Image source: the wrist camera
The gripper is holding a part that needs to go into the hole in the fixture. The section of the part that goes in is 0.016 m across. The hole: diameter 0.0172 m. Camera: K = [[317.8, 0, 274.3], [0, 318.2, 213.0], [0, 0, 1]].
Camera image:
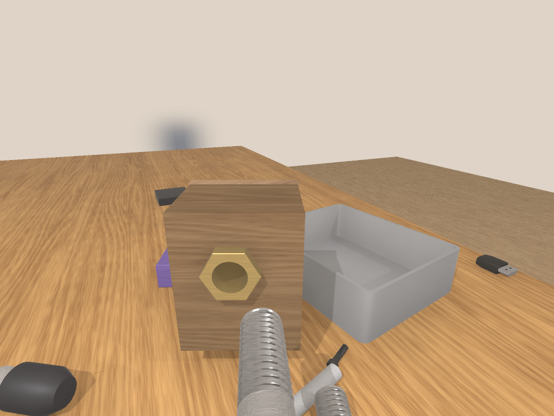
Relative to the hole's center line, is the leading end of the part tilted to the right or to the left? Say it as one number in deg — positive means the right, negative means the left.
-4

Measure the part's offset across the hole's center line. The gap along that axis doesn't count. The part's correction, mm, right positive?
-15.8 mm

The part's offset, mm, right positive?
15.8 mm

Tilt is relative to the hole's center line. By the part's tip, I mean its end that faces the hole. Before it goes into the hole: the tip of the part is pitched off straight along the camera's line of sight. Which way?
Away from the lens

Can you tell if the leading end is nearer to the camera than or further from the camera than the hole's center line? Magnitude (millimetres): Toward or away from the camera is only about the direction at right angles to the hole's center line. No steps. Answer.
3.7 mm nearer

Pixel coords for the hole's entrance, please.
[229, 277]

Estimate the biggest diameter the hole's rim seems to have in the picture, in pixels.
36

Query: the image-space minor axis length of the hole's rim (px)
31

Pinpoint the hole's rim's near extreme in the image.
[231, 262]

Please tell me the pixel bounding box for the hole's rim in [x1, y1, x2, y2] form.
[211, 261, 247, 293]

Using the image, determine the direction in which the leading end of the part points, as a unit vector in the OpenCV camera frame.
[-0.08, -0.33, 0.94]

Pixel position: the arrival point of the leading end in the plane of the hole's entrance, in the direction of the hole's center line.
[264, 275]

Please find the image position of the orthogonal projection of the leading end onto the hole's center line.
[217, 326]

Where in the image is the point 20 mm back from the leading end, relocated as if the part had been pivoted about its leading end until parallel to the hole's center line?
[258, 367]
